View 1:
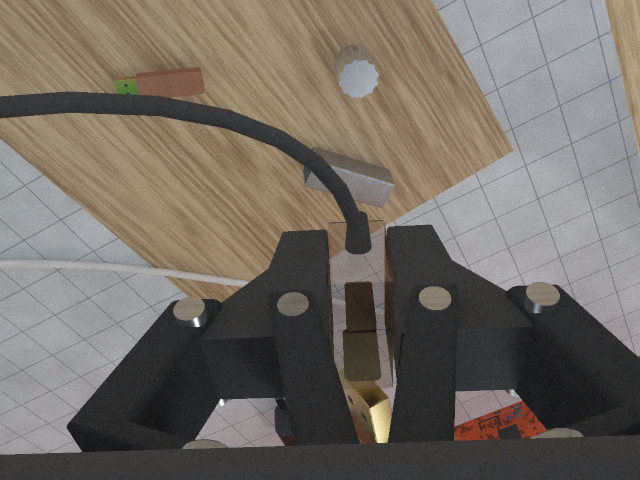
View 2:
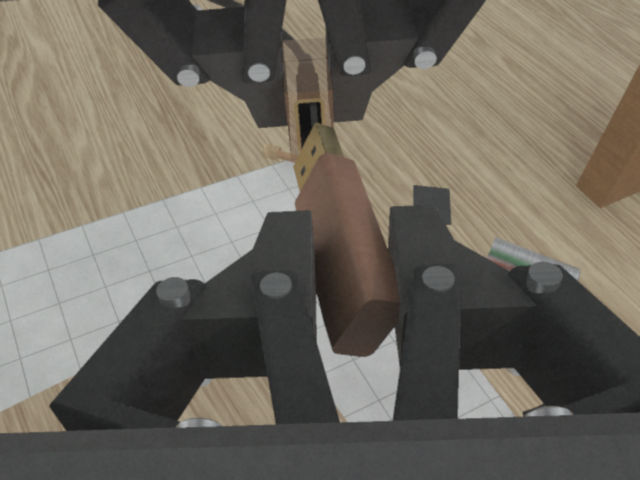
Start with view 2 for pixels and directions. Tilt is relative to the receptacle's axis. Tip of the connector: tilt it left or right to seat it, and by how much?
Right by 8°
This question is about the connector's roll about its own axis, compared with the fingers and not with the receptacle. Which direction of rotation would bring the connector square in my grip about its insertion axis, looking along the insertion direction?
Counterclockwise
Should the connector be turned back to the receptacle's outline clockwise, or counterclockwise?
counterclockwise
